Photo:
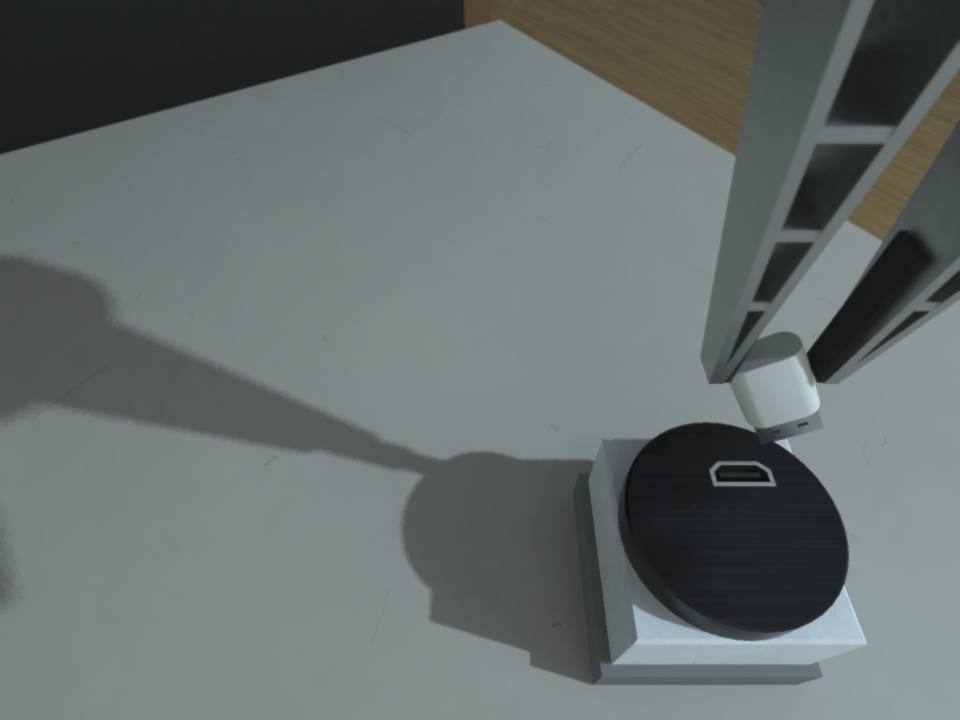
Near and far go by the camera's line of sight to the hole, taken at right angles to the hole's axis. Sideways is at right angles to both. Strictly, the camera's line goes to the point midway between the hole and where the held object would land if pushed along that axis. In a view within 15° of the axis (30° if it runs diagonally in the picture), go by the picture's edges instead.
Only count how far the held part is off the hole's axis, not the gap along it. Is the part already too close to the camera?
No
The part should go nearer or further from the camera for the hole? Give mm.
Nearer, 4.4 mm.
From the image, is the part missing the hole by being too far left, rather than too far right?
No
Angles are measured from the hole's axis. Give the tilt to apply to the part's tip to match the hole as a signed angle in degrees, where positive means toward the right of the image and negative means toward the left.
-26°
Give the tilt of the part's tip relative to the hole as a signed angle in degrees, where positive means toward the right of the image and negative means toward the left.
+26°
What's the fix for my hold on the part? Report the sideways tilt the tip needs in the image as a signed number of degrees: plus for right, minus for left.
-26°
